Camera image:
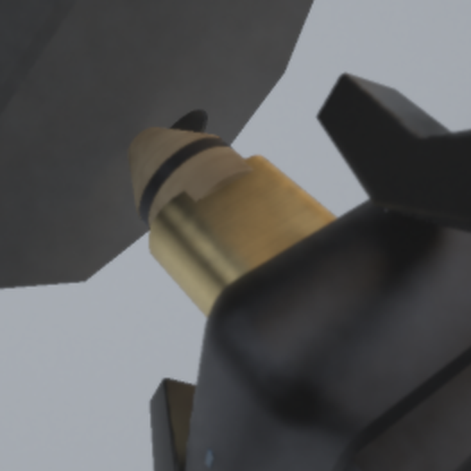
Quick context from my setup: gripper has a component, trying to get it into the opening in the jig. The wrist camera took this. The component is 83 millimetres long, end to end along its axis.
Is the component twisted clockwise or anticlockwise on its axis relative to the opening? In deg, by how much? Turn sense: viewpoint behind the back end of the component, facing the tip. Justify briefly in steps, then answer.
Across its tip, its midline runs from (127, 153) to (163, 136)
Matched to the opening, that would run from (129, 146) to (161, 144)
So it's rolled about 26° anticlockwise
So: 26 degrees anticlockwise
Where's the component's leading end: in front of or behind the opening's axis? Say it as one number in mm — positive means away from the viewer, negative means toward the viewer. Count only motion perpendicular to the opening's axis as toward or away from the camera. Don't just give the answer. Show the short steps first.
Tip at (145, 145), opening at (174, 150)
Gap along the axis ≈ 2.9 mm
Pushed straight in, it lands at (134, 136)
Its miss has a component of 39.7 px toward the viewer
Scale that way ≈ 1.76 px/mm
Offset = 39.7 / 1.76 = 22.6 mm
So: -22.6
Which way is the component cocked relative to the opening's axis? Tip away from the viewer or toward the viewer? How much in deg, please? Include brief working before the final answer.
If it were straight, the component would be seen about 68° from end-on
It's seen about 55° from end-on
Its back end leans 68 - 55 = 13° toward the viewer, so its tip points away from the viewer
So: 13 degrees away
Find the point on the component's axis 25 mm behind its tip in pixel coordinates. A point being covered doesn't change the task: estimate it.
(232, 229)
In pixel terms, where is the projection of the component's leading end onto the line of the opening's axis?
(184, 158)
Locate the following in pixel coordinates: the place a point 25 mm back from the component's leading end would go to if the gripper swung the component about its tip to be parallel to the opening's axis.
(249, 225)
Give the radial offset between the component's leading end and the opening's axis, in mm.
22.7
